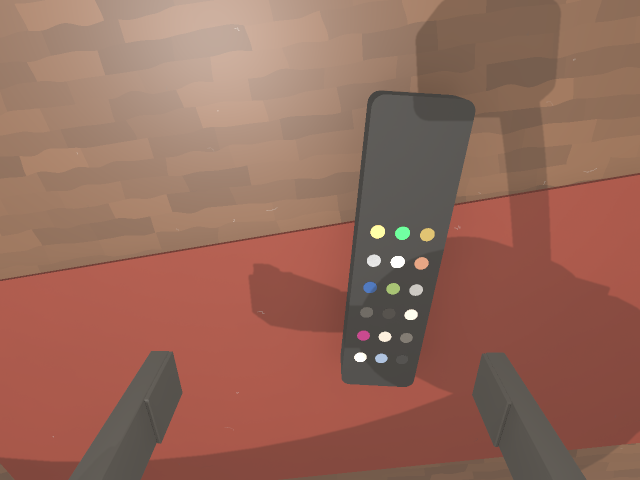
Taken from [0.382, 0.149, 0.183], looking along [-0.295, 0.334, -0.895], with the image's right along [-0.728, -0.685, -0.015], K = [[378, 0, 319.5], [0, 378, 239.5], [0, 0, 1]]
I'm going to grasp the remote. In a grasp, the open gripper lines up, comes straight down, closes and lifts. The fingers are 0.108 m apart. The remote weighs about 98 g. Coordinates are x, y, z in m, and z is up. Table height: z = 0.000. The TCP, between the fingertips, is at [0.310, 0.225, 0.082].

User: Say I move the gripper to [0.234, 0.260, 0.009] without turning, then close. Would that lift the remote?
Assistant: Yes

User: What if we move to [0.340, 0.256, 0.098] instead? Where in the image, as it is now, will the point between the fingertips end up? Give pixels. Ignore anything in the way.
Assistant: [193, 414]

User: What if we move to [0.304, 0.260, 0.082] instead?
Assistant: [277, 428]
